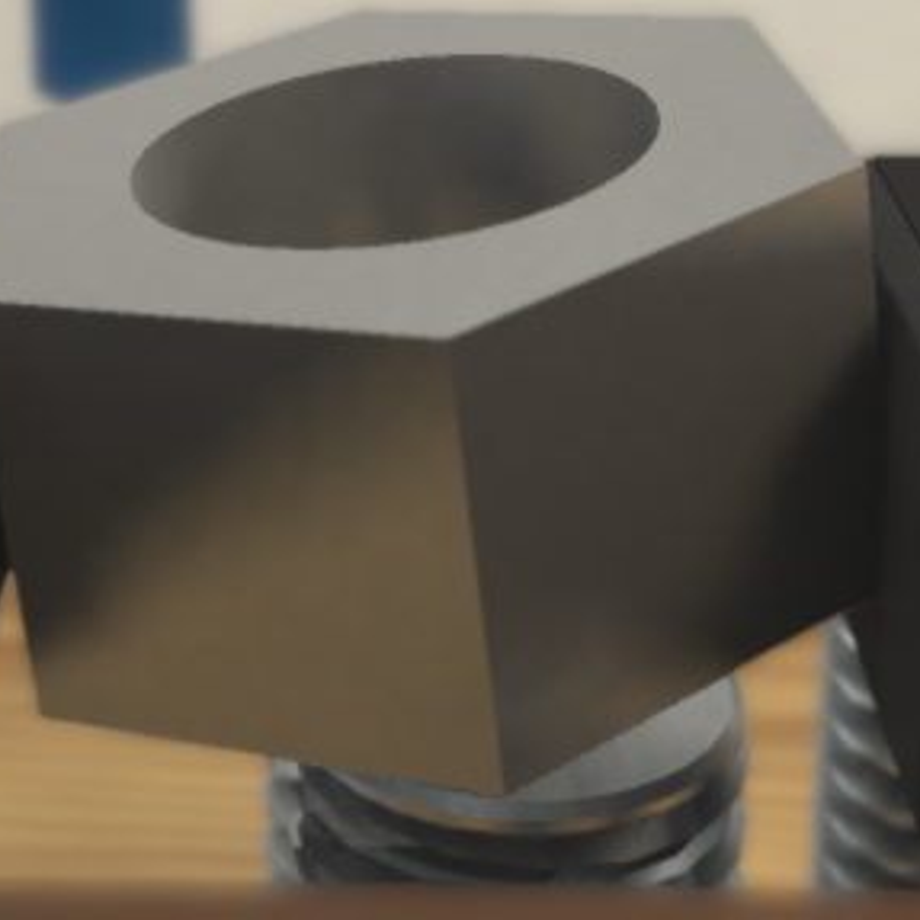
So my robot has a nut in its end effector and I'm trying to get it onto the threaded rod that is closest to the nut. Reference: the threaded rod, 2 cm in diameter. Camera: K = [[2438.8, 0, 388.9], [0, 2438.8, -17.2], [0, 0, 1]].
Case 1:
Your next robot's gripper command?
Tilt the nut's back end 7 deg to the right and 3 deg away from the viewer, pivoting on its leading end. Shift the nut 3.2 mm to the right and 3.5 mm away from the viewer. Then push it straight on.
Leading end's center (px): (445, 534)
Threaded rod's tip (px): (519, 682)
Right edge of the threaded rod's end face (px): (732, 688)
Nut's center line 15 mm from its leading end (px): (400, 190)
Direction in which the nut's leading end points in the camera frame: [0.12, 0.95, 0.28]
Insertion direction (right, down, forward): [0.00, 0.97, 0.24]
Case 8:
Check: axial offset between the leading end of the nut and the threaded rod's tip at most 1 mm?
No
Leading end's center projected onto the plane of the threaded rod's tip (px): (443, 723)
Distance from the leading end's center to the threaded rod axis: 4.7 mm
